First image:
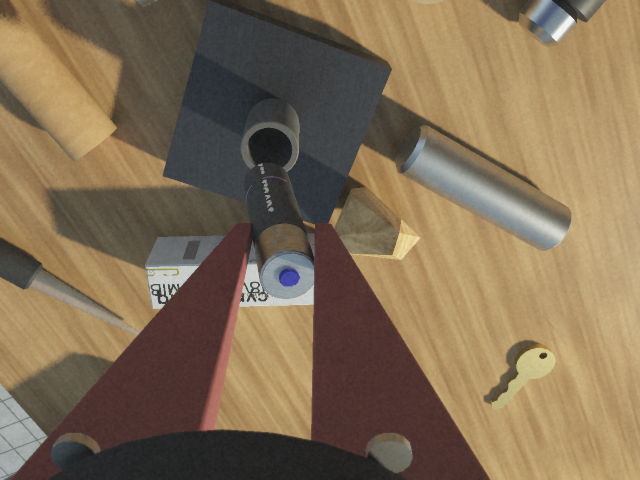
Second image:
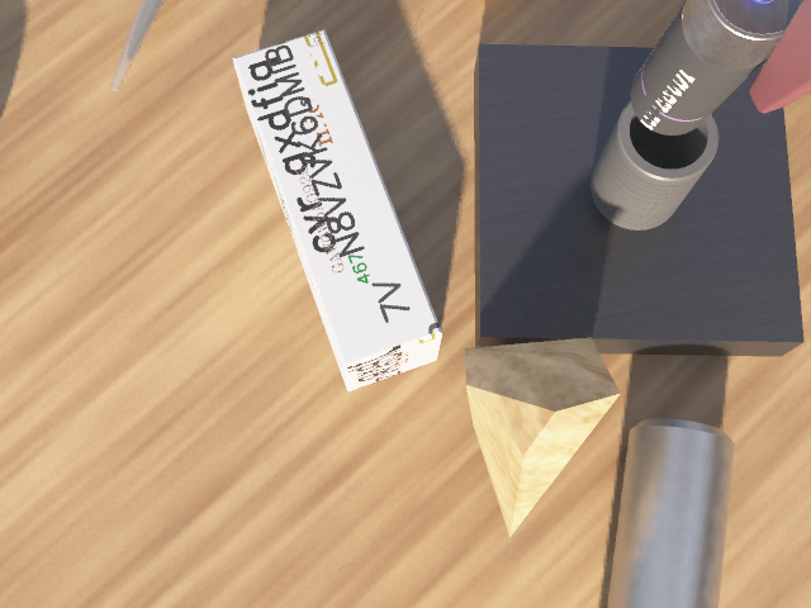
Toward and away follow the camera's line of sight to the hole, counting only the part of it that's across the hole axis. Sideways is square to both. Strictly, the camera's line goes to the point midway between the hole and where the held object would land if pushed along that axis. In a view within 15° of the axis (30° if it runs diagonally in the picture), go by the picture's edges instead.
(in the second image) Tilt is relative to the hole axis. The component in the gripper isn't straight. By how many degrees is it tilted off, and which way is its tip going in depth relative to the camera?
9°, tip away from the camera

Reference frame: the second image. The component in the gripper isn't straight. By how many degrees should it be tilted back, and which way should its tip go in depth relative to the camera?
9°, tip toward the camera

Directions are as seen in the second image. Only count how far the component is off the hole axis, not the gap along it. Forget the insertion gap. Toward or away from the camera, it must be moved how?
Away from the camera

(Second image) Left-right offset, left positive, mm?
3 mm

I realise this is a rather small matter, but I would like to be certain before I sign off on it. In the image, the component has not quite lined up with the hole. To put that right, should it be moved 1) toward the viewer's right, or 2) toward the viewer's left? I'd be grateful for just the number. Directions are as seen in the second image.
1

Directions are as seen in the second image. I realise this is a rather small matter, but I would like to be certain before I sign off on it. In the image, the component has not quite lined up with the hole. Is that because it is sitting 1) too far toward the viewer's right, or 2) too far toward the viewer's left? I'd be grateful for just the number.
2
